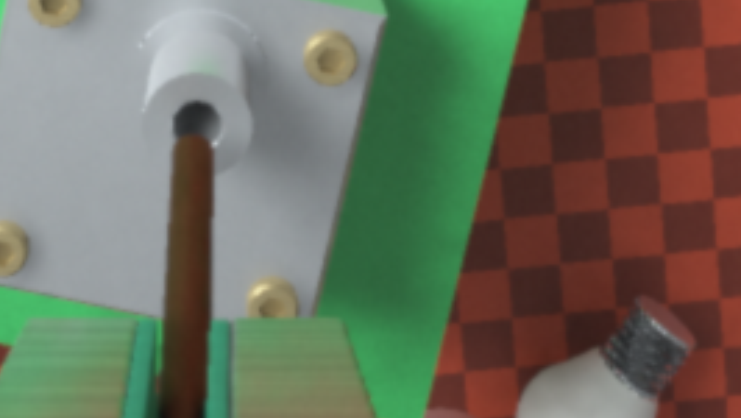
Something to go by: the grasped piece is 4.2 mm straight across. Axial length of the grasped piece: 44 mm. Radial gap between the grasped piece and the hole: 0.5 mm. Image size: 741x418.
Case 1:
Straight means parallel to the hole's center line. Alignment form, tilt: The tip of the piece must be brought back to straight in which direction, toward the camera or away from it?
The tip must be brought back 17° away from the camera.
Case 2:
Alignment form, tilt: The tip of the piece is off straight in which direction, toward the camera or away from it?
The tip is off straight by 17° toward the camera.
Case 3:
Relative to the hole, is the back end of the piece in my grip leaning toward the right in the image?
Yes
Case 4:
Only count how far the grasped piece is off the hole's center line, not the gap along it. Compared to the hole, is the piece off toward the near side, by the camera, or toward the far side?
Toward the far side, 0.9 mm.
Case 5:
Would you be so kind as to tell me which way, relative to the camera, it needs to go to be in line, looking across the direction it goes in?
Toward the camera
